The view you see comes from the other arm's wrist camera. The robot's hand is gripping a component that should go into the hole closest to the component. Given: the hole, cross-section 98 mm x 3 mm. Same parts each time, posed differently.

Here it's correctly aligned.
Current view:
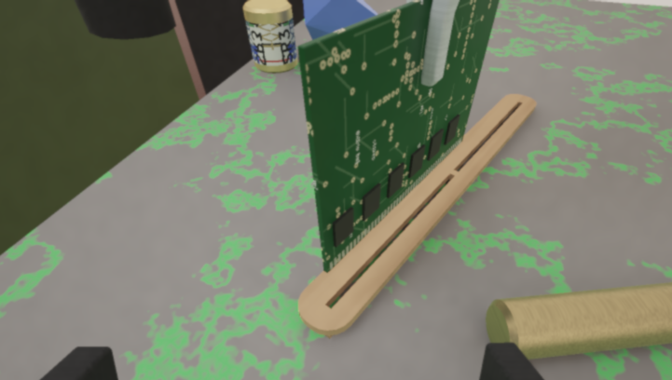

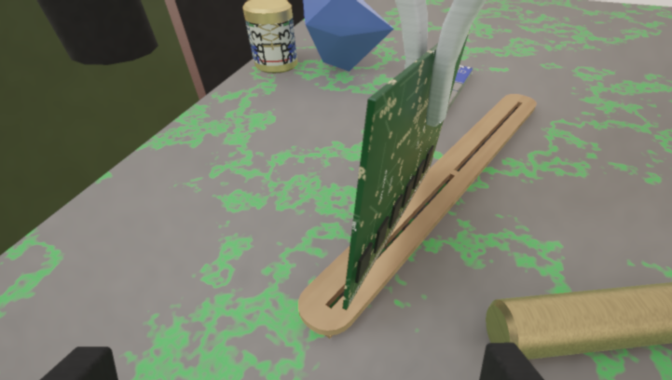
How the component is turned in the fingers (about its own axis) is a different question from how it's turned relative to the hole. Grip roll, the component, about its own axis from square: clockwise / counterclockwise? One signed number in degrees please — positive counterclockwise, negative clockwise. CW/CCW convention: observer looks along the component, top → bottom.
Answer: 8
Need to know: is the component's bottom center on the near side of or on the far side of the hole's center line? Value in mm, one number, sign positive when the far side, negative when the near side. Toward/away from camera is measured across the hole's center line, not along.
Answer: -4.8
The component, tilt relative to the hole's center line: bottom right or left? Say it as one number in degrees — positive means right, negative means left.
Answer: -5
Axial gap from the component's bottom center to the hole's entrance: 8.6 mm

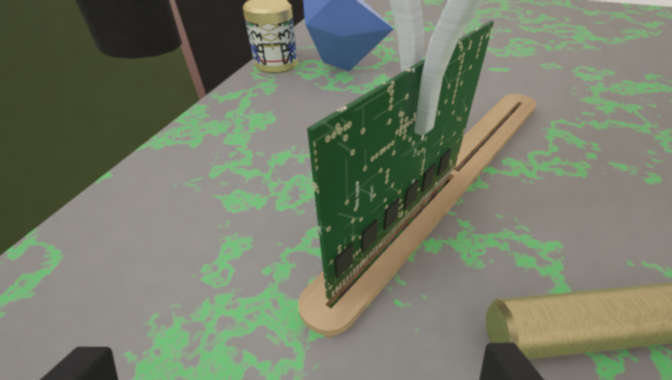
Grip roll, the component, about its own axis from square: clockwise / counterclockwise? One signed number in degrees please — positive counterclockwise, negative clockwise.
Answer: 0
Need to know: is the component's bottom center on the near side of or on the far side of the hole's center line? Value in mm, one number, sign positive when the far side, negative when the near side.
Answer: -0.2
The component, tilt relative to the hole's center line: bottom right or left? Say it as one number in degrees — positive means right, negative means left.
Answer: 0
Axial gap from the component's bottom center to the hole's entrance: 4.2 mm

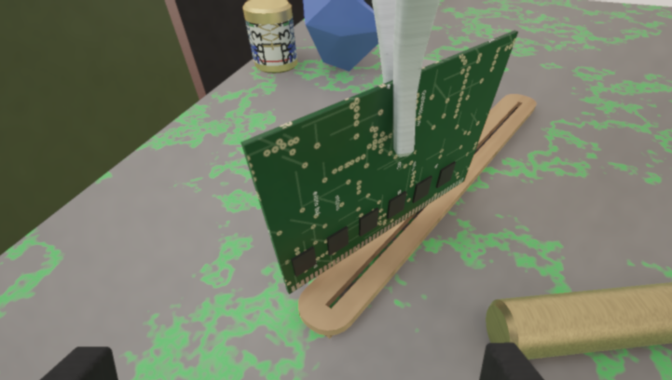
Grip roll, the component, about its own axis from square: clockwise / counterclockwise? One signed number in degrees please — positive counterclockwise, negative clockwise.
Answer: 27
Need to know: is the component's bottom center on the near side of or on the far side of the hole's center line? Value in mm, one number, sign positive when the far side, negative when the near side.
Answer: -5.4
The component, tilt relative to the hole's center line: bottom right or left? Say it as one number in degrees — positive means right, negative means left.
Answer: -2
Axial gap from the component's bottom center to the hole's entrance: 4.3 mm

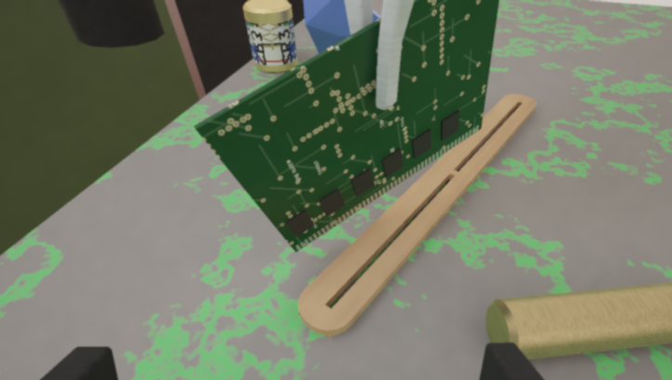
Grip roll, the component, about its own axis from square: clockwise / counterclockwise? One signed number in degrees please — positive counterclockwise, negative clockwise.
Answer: -20
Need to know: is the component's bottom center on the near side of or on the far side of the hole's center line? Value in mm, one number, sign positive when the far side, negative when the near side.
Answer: 8.3
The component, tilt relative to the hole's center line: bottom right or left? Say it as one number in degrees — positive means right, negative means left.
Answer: 10
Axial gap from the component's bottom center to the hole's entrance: 15.9 mm

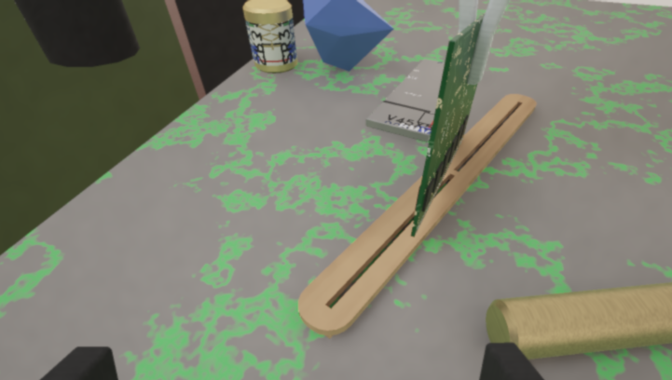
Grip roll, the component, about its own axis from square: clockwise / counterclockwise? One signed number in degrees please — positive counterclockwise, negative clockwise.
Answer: 0
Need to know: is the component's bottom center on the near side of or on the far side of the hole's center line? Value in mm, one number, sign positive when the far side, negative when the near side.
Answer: 32.1
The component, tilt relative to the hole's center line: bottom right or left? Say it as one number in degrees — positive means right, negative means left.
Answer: -1
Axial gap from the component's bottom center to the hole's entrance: 6.3 mm

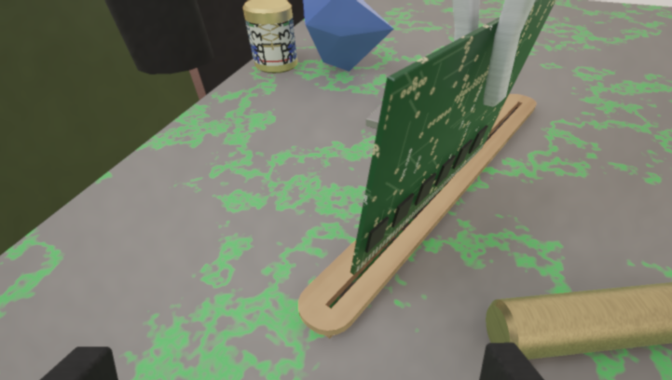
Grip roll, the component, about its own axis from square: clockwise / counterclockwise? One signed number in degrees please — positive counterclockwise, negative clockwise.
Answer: 0
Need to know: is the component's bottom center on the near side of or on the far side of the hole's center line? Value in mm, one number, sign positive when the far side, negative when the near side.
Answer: 2.7
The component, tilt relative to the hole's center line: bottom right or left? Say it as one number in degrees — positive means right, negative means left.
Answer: -7
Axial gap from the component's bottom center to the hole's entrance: 16.8 mm
